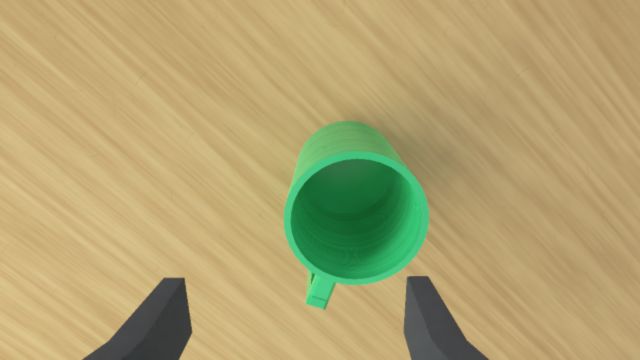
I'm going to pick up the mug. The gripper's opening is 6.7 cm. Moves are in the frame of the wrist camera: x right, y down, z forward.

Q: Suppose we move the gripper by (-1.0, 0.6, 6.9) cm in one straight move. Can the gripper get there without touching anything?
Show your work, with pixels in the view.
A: Path of the gripper's tip: (296, 305) to (283, 271)
Height above the table: 16.1 cm to 9.8 cm
Nothing is in the way.
Answer: Yes.

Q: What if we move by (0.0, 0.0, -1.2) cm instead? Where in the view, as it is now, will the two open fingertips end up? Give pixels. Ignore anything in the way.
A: (173, 321) and (415, 320)

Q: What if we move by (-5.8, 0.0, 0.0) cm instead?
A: (2, 306) and (216, 305)

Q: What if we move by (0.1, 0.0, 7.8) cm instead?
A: (243, 255) and (373, 254)

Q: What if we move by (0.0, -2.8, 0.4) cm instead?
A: (193, 215) and (402, 214)
